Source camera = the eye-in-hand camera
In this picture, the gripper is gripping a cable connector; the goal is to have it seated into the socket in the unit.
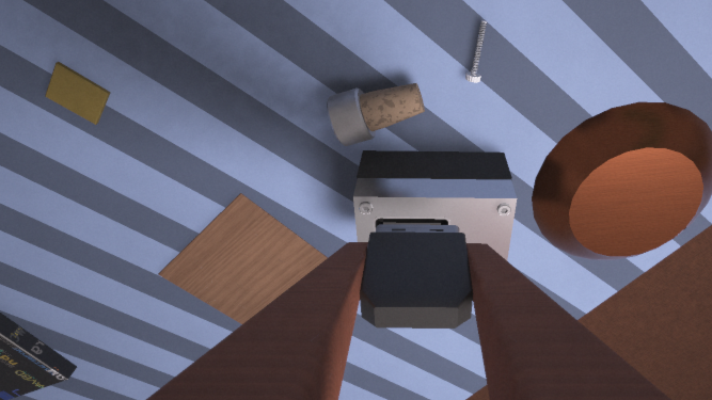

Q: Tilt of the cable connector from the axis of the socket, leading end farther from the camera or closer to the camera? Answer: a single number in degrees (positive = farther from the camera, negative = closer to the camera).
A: 3
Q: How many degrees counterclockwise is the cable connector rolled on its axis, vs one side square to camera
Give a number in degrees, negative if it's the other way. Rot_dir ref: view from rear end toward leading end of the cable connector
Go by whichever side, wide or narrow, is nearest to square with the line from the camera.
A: 1
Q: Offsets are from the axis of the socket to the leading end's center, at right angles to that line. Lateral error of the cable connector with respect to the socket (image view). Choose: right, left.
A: Right
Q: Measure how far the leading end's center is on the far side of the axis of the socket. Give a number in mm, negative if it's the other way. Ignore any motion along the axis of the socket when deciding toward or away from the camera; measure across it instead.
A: -15
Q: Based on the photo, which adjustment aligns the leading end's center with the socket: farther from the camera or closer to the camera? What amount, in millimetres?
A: farther, 15 mm
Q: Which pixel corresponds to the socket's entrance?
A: (411, 225)
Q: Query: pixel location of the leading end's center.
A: (417, 232)
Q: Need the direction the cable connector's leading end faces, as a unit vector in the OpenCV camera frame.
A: [-0.01, -0.55, 0.84]
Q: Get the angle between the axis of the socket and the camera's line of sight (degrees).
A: 36°
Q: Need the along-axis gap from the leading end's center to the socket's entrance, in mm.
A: 25 mm
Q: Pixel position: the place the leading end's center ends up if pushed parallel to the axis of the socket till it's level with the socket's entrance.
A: (418, 199)
